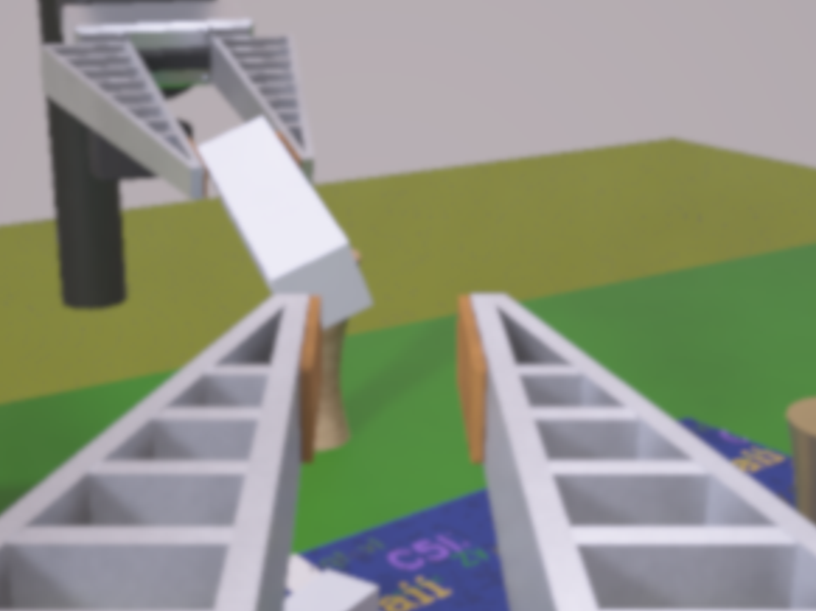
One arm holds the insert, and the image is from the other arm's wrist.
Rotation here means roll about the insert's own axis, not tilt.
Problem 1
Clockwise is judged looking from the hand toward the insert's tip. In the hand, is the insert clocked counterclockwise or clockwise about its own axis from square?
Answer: clockwise
